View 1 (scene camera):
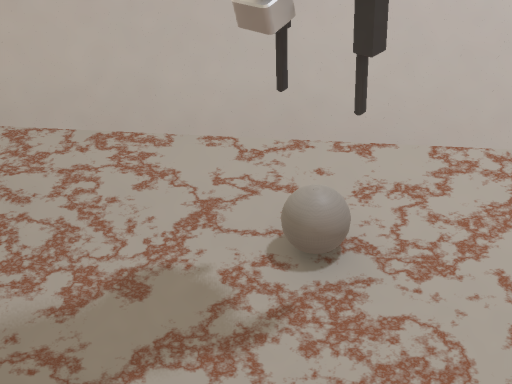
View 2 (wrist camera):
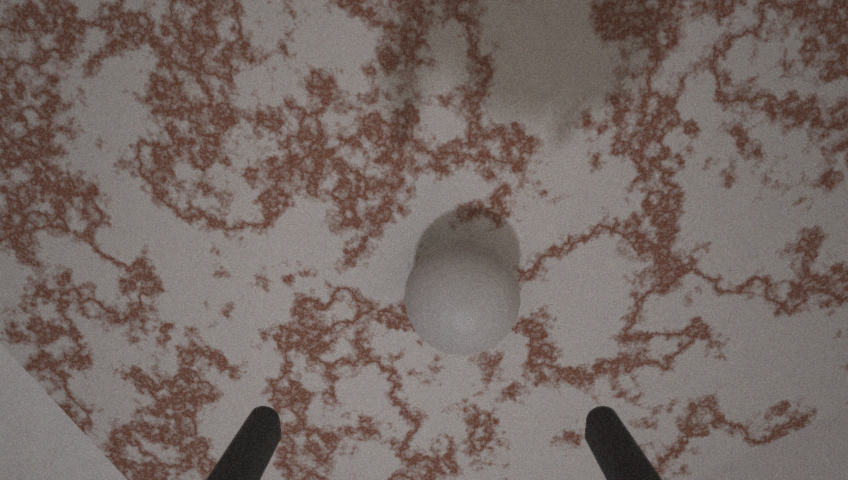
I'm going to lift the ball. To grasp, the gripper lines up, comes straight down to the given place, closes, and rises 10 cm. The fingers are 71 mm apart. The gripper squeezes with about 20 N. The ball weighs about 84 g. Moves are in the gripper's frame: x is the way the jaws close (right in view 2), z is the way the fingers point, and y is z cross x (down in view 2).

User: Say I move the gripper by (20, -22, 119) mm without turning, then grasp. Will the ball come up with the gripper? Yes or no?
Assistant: No

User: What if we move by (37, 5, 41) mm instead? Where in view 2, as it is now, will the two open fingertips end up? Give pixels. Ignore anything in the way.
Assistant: (434, 353) and (645, 353)
